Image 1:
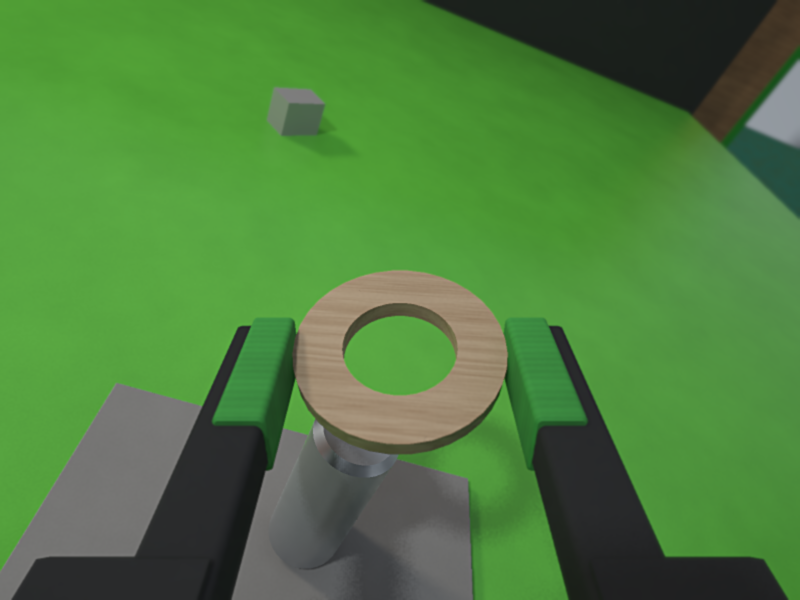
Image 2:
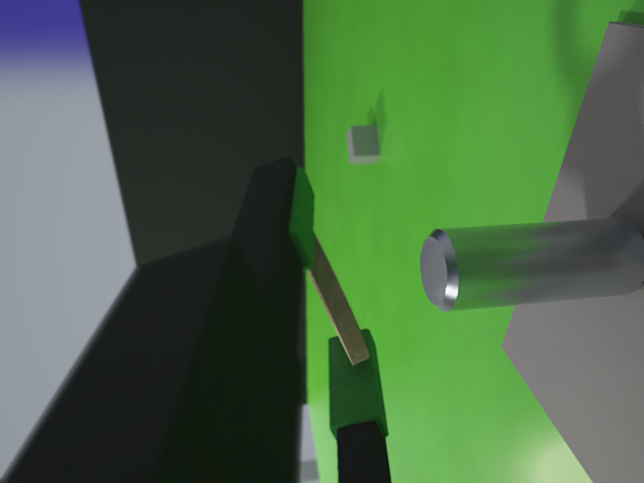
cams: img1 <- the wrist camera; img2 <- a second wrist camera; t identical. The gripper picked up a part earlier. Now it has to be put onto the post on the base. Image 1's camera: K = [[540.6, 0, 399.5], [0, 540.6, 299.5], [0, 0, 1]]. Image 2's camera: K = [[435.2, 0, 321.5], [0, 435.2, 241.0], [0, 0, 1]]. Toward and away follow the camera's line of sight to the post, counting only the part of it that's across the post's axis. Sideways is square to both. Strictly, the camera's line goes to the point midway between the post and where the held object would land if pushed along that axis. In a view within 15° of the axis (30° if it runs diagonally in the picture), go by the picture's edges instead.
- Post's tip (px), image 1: [360, 431]
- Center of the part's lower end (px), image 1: [400, 358]
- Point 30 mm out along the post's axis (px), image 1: [403, 352]
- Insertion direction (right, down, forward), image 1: [-0.35, 0.71, 0.61]
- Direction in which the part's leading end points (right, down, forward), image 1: [0.00, 0.67, 0.74]
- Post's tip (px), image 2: [432, 270]
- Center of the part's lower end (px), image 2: [331, 278]
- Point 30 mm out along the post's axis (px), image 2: [323, 279]
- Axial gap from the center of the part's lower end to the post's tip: 28.0 mm
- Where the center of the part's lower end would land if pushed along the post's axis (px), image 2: [432, 270]
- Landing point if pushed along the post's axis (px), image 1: [360, 431]
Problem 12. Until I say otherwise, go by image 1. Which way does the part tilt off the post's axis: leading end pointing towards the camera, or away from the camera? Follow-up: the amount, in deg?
14° away
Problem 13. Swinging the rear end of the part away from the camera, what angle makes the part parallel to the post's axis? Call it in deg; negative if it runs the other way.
+14
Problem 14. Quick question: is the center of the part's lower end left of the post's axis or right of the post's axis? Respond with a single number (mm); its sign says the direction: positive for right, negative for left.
0.0
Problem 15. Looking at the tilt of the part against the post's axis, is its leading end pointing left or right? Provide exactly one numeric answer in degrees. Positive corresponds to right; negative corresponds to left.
+16
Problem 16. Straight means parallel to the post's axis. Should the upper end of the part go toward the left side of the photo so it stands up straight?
No
